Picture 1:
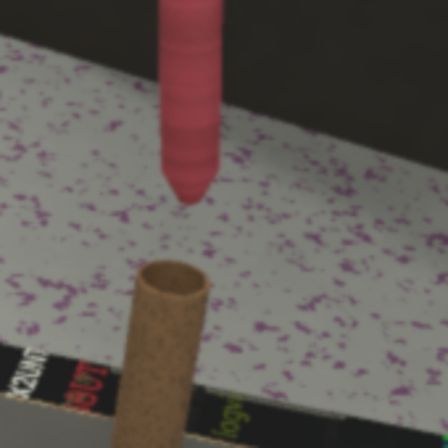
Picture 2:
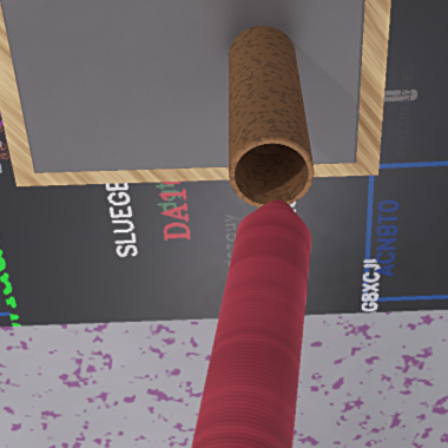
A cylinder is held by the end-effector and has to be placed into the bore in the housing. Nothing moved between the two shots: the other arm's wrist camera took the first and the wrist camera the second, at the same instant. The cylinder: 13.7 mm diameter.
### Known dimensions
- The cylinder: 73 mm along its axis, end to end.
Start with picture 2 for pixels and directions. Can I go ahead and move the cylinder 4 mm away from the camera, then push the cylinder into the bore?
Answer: No. Swing the cylinder's back end 8° right, pivoting on its tip. Then make that move, and push it straight in.
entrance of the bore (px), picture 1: (173, 277)
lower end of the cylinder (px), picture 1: (189, 199)
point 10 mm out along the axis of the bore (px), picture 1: (179, 241)
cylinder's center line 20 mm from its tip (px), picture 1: (190, 119)
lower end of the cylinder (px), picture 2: (277, 211)
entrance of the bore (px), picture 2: (271, 174)
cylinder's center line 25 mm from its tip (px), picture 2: (263, 303)
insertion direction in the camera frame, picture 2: [0.00, -0.54, 0.84]
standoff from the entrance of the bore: 19 mm
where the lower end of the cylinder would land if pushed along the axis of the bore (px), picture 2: (273, 157)
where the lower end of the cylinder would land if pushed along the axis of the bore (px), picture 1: (178, 269)
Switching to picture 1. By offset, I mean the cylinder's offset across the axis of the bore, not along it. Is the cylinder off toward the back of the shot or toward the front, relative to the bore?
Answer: Toward the back
